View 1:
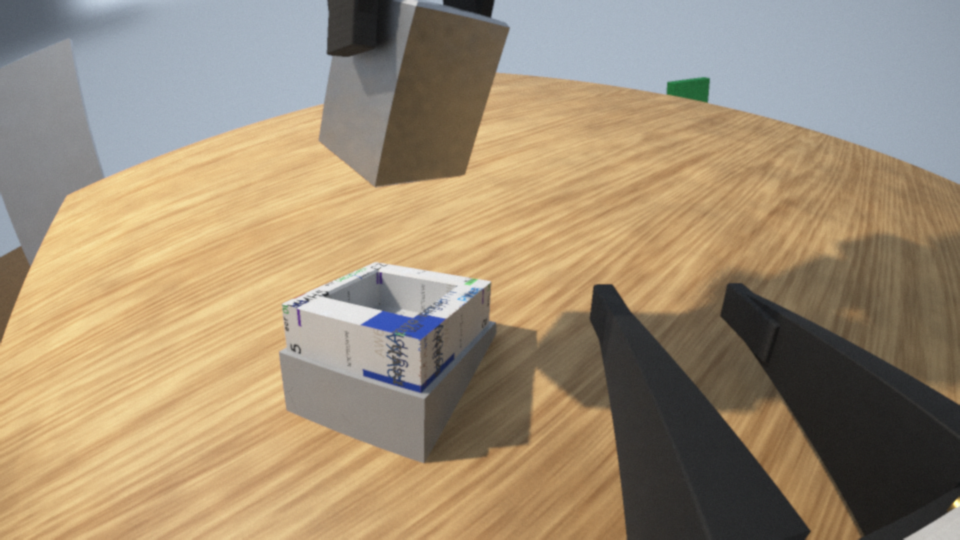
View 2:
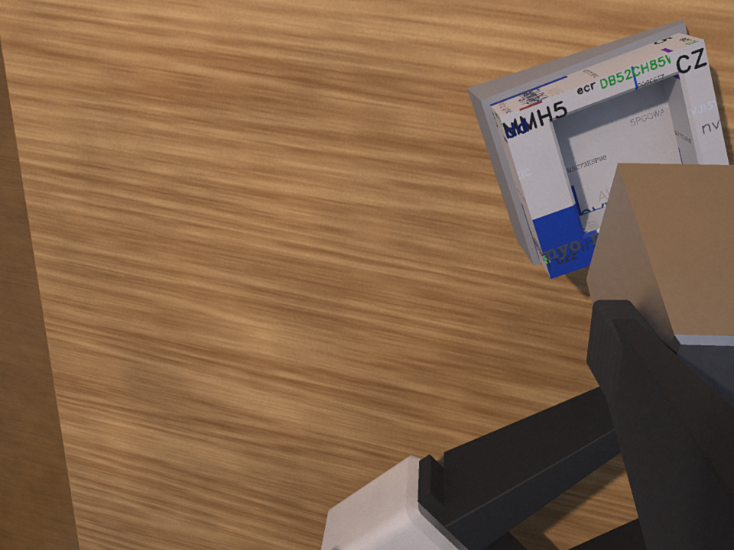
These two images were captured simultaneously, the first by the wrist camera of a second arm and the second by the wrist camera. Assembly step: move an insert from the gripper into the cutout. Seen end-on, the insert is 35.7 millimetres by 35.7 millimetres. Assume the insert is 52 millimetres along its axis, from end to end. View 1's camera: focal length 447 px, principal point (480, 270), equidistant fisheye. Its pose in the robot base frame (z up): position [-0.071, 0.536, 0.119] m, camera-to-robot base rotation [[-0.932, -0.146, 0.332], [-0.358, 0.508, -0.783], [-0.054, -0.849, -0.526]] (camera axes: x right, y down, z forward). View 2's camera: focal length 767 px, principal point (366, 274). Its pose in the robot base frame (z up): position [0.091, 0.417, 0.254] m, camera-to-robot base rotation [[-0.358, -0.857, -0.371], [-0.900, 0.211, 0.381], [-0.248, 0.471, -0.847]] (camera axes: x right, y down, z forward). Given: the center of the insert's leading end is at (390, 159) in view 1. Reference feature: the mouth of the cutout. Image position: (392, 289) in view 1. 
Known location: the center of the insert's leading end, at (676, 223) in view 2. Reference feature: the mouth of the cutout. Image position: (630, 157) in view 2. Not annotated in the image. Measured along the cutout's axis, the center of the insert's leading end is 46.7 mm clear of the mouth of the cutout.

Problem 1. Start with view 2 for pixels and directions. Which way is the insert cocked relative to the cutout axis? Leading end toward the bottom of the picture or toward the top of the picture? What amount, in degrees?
Up, 21°
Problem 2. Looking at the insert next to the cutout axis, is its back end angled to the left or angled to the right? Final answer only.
Left
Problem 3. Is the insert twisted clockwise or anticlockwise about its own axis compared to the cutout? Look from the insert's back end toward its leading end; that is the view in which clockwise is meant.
Clockwise
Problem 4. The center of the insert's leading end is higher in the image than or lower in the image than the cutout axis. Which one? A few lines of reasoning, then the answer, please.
Leading end at (676, 223), cutout at (630, 157)
Gap along the axis ≈ 46.7 mm
Pushed straight in, it lands at (615, 170)
Its miss has a component of 12.4 px toward the bottom of the picture
Scale that way ≈ 3.39 px/mm
Offset = 12.4 / 3.39 = 3.7 mm
Answer: Lower
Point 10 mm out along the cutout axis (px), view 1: (392, 262)
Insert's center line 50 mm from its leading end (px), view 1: (426, 9)
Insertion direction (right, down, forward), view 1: [-0.05, 0.96, 0.29]
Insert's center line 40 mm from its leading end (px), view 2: (726, 354)
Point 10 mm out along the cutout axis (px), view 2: (642, 166)
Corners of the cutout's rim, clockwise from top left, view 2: (552, 121), (680, 74), (705, 192), (585, 234)
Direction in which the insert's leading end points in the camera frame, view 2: [0.04, -0.70, 0.72]
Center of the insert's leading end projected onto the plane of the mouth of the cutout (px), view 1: (390, 294)
